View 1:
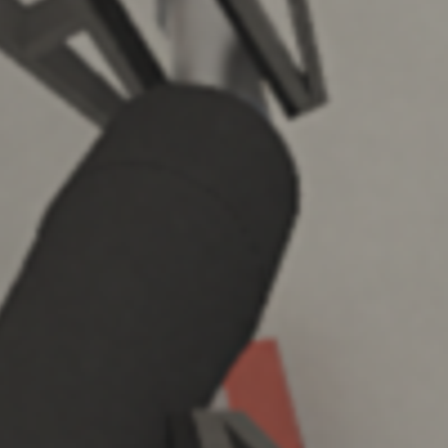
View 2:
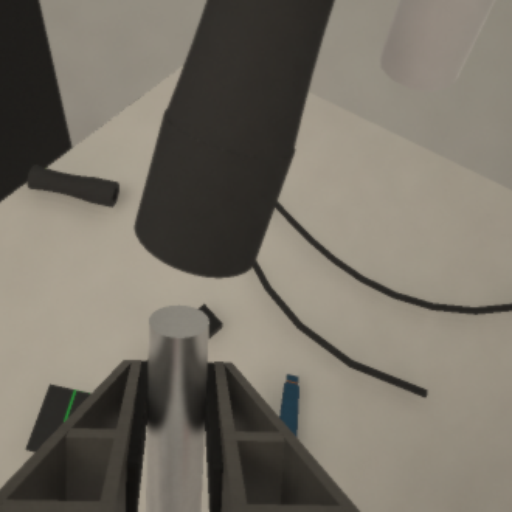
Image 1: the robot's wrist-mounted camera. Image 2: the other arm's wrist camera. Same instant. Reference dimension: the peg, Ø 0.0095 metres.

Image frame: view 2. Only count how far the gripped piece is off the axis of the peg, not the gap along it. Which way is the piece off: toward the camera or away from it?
Toward the camera, 4 mm.

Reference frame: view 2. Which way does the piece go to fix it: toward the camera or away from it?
Away from the camera, 4 mm.

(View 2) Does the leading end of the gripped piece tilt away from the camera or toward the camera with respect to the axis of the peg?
Away

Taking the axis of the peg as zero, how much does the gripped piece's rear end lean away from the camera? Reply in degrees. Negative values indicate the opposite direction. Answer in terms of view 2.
-8
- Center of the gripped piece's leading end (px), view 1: (196, 181)
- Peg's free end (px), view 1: (226, 137)
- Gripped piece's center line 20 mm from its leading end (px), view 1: (137, 291)
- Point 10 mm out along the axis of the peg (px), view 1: (234, 181)
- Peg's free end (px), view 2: (179, 320)
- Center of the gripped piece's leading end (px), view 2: (195, 240)
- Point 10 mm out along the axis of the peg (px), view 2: (180, 261)
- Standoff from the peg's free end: 15 mm
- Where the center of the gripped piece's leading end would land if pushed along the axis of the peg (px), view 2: (192, 334)
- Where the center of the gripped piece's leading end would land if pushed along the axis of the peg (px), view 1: (188, 114)
